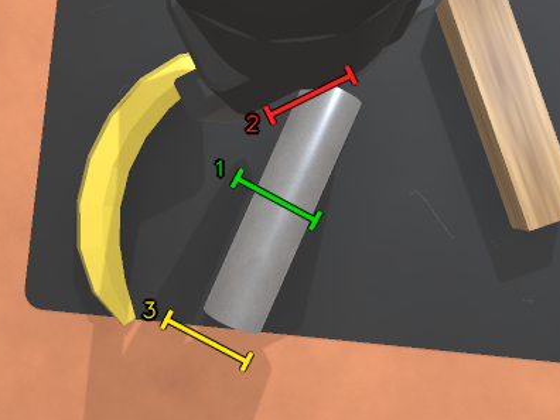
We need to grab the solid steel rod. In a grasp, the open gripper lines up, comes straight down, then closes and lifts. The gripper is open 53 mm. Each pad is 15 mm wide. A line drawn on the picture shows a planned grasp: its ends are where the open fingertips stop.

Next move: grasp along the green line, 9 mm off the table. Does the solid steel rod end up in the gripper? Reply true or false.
true
